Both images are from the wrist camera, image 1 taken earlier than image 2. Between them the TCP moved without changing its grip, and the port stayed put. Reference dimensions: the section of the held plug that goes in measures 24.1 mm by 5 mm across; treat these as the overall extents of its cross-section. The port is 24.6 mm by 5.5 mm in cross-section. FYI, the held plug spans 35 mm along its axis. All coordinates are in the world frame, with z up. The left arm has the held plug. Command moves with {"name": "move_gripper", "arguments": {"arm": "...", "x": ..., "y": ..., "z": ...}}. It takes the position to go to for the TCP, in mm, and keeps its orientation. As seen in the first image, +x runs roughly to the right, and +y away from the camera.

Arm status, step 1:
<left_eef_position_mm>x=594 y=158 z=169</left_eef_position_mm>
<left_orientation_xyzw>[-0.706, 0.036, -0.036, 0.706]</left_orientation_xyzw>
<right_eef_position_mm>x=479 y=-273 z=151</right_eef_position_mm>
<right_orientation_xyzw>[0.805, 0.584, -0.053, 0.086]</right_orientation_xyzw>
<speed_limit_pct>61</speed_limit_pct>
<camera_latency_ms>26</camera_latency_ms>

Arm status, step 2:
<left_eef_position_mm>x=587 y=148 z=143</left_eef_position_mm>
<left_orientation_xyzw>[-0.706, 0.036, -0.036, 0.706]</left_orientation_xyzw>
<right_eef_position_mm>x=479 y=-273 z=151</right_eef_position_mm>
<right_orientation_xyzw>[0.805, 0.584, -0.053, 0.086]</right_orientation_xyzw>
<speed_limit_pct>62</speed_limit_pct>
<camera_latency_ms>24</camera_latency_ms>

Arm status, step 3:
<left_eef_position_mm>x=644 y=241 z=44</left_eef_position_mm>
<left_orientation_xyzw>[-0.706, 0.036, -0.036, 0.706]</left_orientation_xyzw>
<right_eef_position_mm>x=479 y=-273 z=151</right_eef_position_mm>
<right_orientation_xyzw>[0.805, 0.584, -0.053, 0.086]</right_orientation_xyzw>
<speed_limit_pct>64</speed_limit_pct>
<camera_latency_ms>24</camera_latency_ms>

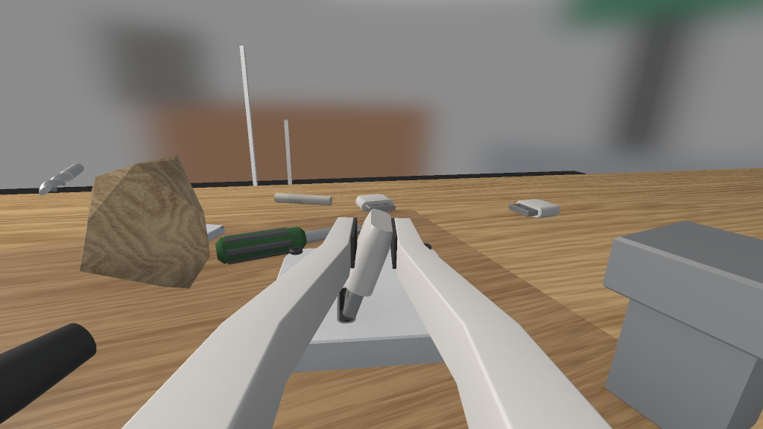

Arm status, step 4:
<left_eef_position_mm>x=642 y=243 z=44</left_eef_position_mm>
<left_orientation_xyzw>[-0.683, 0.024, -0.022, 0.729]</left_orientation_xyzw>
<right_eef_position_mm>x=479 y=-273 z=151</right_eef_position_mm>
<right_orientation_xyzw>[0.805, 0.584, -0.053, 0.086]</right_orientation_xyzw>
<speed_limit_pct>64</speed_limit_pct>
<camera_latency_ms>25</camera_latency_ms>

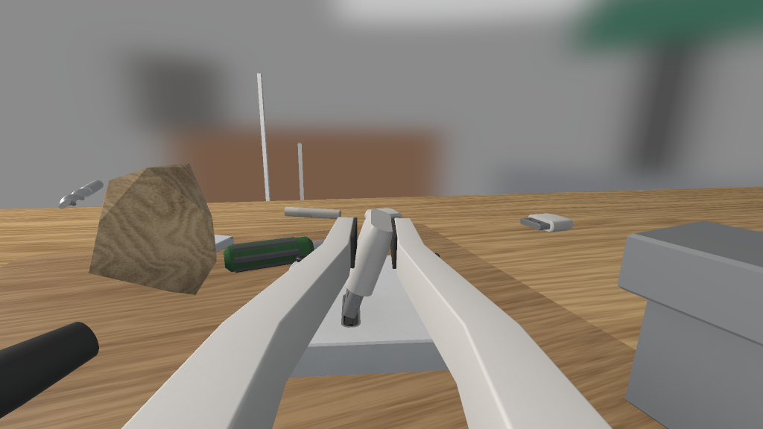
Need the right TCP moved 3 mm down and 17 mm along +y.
{"name": "move_gripper", "arguments": {"arm": "right", "x": 479, "y": -256, "z": 148}}
